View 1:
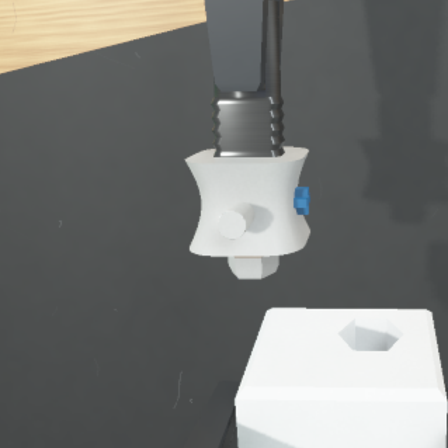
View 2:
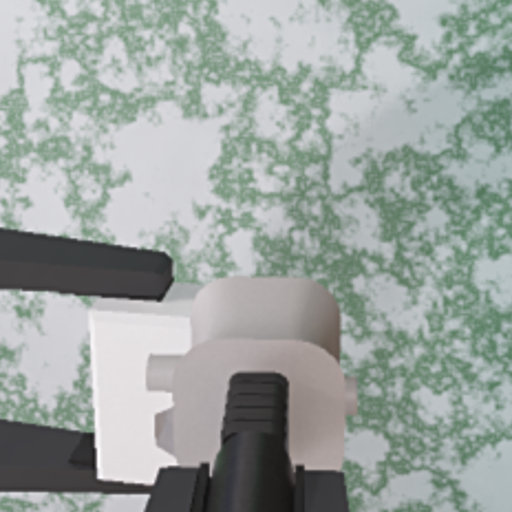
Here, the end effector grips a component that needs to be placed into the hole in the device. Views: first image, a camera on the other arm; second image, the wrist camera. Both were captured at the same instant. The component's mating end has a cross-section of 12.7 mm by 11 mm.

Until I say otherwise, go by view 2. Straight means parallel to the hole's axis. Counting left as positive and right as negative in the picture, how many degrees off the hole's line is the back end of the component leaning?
-6°

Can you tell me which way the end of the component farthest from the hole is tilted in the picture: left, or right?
Right

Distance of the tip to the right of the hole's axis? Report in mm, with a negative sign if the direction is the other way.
+8.0

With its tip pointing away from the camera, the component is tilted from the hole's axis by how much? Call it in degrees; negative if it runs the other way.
+2

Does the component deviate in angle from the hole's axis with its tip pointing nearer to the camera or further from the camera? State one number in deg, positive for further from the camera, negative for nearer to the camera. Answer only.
+2

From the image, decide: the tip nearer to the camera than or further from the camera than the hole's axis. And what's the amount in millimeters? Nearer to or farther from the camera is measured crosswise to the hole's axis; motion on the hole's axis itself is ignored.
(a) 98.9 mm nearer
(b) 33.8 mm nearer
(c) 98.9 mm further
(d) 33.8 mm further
b

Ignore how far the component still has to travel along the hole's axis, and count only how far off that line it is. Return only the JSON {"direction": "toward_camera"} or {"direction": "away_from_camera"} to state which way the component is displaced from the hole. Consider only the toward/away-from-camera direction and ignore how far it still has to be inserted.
{"direction": "toward_camera"}
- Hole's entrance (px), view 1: [370, 333]
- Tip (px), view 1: [253, 272]
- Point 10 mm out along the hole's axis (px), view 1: [370, 292]
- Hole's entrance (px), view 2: [184, 433]
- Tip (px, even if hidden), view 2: [267, 323]
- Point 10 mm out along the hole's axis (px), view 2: [172, 464]
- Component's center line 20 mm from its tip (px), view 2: [262, 383]
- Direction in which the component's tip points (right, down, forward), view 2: [0.03, -0.25, 0.97]
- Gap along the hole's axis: 5.6 mm
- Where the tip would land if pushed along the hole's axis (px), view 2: [272, 309]
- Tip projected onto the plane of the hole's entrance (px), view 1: [255, 292]

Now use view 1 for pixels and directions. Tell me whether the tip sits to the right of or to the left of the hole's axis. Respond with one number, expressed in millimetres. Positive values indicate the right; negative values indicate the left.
-26.9

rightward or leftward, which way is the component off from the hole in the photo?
leftward
